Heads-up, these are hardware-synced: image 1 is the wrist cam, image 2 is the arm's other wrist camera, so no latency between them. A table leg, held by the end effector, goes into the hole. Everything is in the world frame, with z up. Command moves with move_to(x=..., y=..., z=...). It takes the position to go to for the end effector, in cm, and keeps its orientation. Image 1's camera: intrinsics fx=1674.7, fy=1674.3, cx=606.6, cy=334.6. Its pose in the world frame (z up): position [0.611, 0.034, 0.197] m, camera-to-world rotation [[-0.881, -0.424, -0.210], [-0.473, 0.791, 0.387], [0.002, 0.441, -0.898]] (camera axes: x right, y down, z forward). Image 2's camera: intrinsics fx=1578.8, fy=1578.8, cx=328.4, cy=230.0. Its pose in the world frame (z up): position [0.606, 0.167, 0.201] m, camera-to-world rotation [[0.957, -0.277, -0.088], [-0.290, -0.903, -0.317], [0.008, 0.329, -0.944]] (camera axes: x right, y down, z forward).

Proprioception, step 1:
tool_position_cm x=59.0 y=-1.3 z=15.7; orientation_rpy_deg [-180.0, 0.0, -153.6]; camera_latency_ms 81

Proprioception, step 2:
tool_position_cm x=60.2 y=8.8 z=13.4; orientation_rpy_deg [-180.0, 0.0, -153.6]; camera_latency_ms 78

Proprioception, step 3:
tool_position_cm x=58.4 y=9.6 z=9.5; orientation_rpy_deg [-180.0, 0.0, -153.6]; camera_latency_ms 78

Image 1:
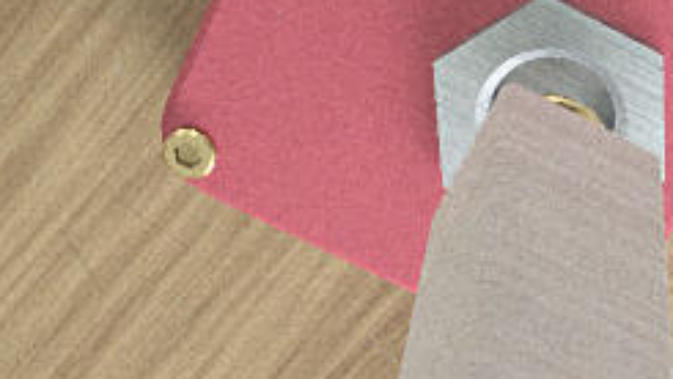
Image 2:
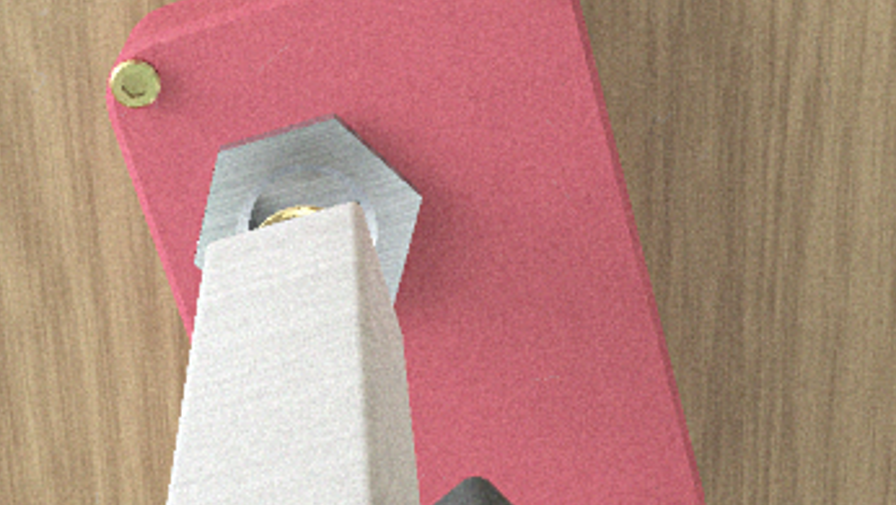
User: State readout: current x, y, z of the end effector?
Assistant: x=58.4 y=9.6 z=9.5
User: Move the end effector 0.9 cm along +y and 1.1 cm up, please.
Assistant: move_to(x=58.4, y=10.5, z=10.6)
